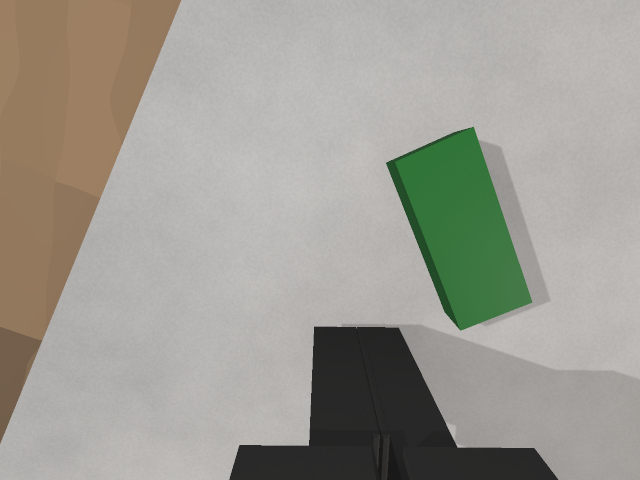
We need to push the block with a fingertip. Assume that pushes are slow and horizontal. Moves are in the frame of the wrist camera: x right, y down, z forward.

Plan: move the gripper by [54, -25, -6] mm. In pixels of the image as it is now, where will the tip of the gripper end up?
[546, 278]

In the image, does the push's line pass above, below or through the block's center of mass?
Below it

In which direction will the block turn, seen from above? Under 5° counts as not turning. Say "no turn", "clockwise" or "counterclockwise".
counterclockwise

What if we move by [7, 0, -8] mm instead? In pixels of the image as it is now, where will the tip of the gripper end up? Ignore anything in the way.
[384, 370]
